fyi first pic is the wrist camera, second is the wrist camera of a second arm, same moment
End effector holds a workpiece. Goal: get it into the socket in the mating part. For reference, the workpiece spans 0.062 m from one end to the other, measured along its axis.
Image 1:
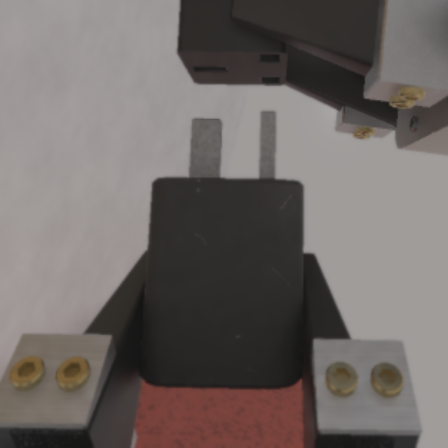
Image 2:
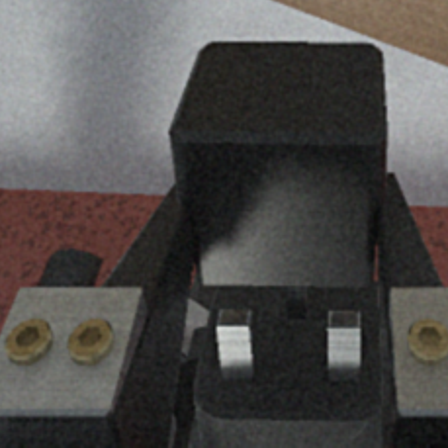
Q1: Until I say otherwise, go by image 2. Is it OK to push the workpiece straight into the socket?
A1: Yes. It's lined up and straight, so slide it straight in.
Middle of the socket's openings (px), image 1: (236, 70)
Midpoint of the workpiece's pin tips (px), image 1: (234, 120)
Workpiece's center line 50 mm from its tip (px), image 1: (227, 311)
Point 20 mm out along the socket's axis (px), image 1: (233, 140)
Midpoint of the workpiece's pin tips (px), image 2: (293, 278)
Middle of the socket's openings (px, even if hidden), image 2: (290, 228)
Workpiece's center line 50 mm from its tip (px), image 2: (299, 425)
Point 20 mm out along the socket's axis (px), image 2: (293, 297)
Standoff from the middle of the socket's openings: 14 mm
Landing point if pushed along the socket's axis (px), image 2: (290, 228)
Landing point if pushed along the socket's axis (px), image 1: (236, 70)
